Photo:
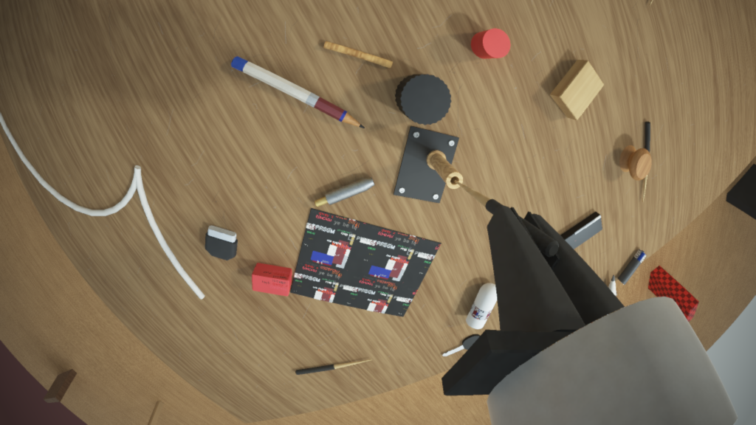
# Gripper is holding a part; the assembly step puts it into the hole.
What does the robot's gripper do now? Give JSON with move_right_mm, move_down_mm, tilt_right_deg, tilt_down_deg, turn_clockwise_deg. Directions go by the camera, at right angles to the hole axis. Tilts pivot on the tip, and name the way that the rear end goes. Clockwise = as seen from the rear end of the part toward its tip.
{"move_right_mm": 0.0, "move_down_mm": 0.1, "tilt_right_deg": -5, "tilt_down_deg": 5, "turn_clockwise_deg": 0}
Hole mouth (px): x=454, y=180
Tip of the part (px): x=455, y=181
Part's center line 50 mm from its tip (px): x=494, y=207
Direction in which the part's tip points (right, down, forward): [-0.16, -0.35, 0.92]
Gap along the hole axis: 1 mm
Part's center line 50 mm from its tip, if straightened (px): x=484, y=215
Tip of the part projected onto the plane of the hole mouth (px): x=454, y=180
